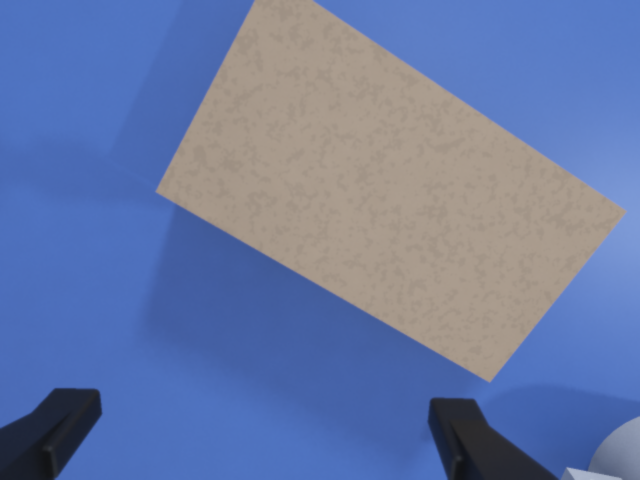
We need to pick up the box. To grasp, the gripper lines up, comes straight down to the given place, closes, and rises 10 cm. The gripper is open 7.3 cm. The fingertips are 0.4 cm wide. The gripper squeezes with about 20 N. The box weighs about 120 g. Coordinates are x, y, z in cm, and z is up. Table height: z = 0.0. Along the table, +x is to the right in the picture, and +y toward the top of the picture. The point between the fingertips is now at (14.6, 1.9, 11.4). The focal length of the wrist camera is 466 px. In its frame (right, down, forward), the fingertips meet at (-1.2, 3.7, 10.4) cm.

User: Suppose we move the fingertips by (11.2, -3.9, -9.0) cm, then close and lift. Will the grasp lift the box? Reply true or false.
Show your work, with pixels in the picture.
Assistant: Open fingertips: (466, 355) and (634, 359)
Their height above the table: 2.4 cm
Way in: a finger hits the box at (475, 364).
Answer: false

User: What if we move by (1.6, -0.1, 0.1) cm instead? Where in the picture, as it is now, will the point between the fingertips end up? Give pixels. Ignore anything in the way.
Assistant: (337, 410)

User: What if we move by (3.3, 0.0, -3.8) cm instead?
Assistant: (389, 329)
